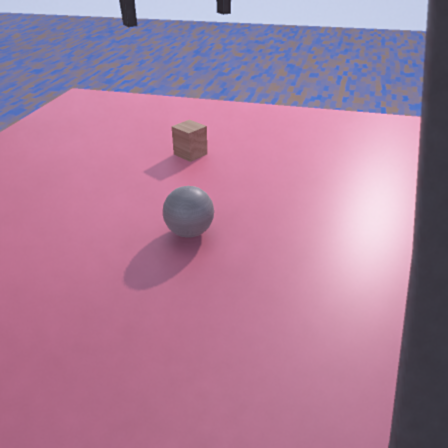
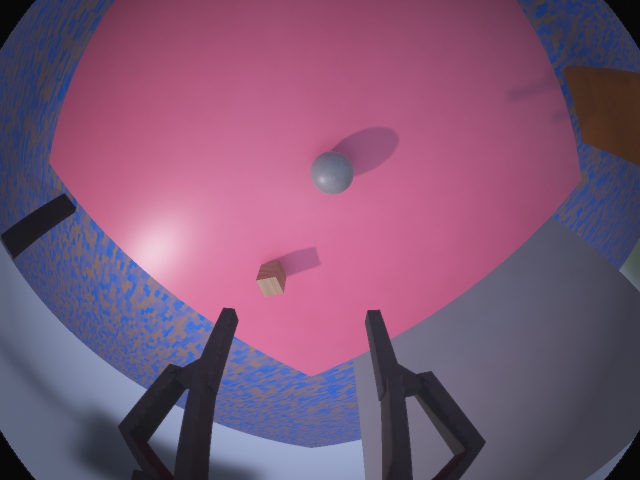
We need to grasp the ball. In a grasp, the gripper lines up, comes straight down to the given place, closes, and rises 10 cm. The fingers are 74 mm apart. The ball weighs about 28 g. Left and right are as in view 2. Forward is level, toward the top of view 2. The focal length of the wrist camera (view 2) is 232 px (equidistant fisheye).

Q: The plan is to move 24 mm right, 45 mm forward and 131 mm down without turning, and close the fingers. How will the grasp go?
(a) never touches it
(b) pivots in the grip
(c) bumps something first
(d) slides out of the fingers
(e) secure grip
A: d
